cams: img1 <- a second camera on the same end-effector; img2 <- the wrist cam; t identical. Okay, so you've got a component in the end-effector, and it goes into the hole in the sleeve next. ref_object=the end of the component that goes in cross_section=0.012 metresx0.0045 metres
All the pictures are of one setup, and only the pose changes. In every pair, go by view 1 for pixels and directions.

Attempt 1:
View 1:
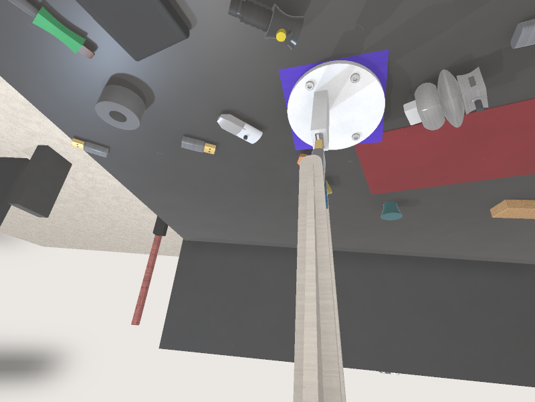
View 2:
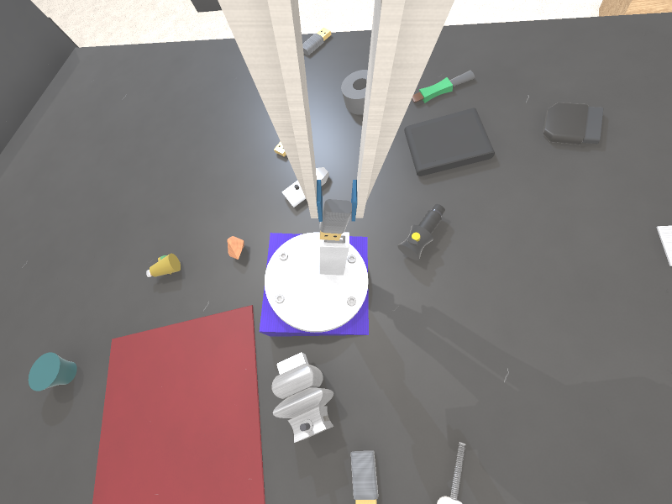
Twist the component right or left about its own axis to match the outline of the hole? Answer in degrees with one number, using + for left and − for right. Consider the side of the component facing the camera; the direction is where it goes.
-2
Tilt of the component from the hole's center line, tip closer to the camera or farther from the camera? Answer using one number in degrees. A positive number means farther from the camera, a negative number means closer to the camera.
6
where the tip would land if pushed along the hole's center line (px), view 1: (319, 145)
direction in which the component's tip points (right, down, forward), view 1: [0.19, -0.68, 0.71]

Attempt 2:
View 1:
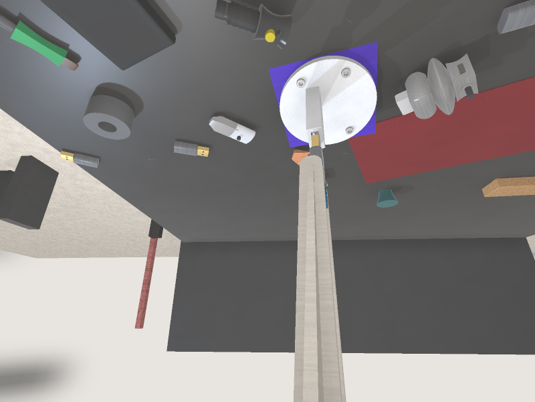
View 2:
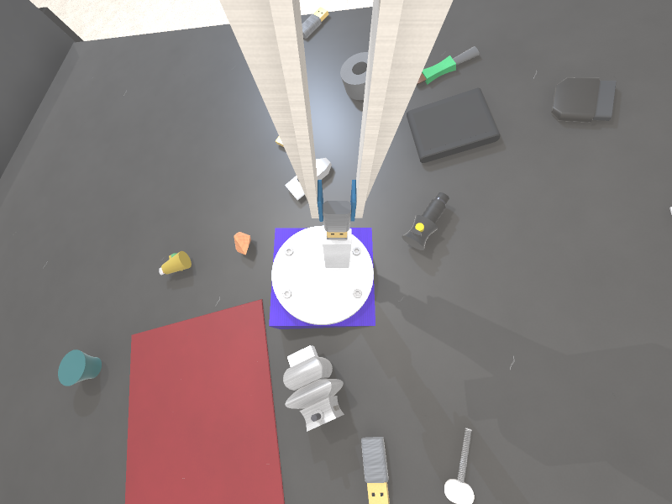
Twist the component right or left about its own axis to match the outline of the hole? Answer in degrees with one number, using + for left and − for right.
0
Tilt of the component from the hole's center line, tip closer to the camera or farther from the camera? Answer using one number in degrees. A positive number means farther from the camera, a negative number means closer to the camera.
0
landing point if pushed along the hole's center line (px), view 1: (315, 139)
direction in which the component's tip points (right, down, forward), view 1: [0.08, -0.78, 0.62]
